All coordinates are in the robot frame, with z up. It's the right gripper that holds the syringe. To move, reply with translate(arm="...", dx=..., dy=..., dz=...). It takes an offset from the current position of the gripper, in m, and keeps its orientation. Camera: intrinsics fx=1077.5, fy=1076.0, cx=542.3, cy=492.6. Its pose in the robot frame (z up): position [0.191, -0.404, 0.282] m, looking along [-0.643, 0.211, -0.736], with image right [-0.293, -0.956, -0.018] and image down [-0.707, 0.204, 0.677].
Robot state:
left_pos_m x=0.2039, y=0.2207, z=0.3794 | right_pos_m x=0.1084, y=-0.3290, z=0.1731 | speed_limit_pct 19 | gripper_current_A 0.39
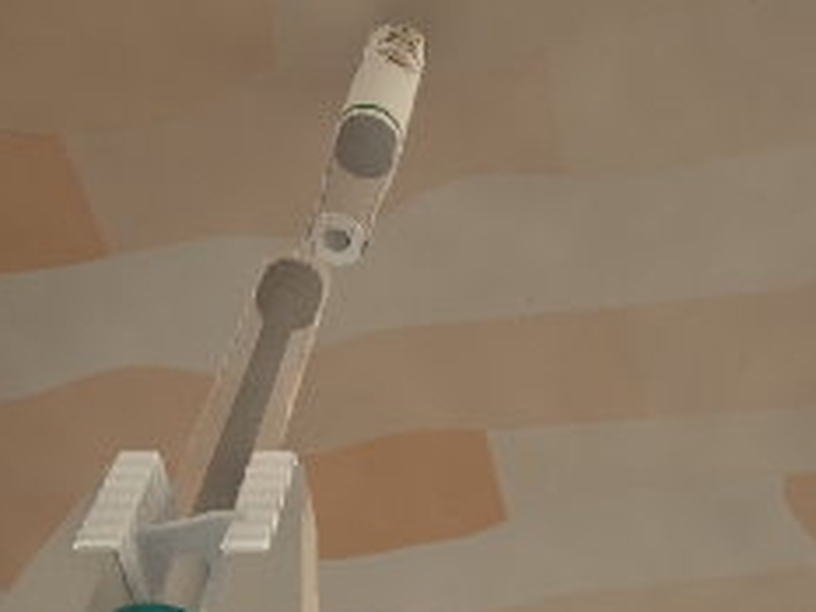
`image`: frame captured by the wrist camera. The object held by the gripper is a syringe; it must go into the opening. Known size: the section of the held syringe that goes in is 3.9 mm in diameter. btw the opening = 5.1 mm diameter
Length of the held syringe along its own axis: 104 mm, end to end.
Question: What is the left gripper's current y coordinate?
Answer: 0.2207 m
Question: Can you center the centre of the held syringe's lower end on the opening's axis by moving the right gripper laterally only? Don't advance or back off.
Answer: translate(arm="right", dx=-0.0006, dy=-0.0057, dz=0.0000)
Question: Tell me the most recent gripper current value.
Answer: 0.39 A
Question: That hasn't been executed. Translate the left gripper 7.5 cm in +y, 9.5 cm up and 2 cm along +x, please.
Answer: translate(arm="left", dx=0.0200, dy=0.0750, dz=0.0950)
